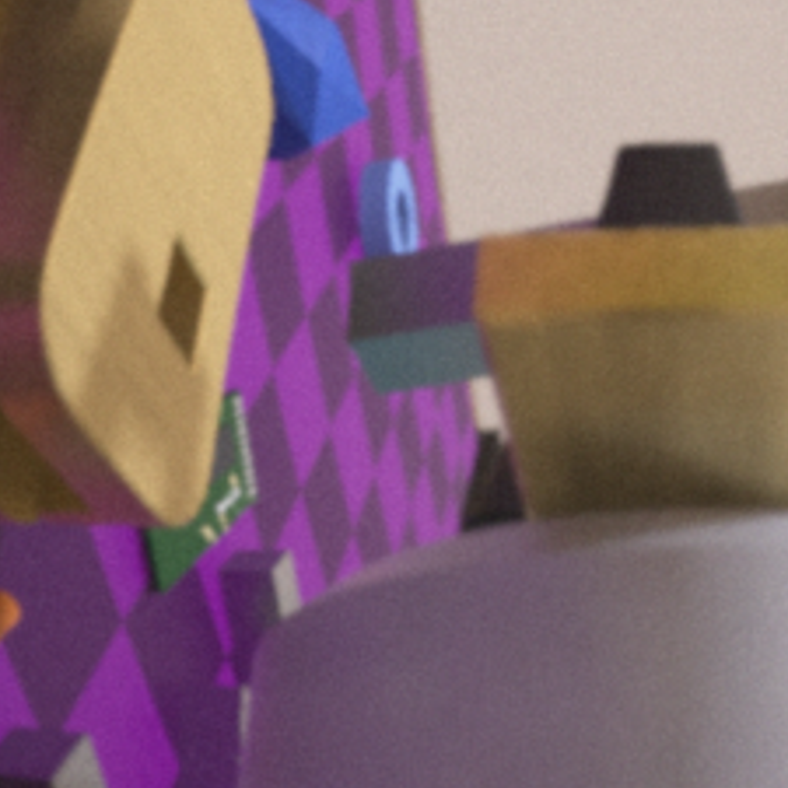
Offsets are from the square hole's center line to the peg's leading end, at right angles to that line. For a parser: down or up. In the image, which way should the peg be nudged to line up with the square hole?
up
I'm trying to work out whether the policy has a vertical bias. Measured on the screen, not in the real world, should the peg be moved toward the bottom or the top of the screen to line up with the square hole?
Top
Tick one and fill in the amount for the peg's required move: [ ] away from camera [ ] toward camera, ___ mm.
Away from camera, 5.1 mm
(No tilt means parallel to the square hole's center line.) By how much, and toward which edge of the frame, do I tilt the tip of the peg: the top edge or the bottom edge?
5.9° toward the top edge
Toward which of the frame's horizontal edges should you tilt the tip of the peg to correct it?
Toward the top edge
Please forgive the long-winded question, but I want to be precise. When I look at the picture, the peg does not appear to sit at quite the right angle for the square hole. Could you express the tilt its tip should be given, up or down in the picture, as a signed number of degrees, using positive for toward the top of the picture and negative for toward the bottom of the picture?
+5.9°
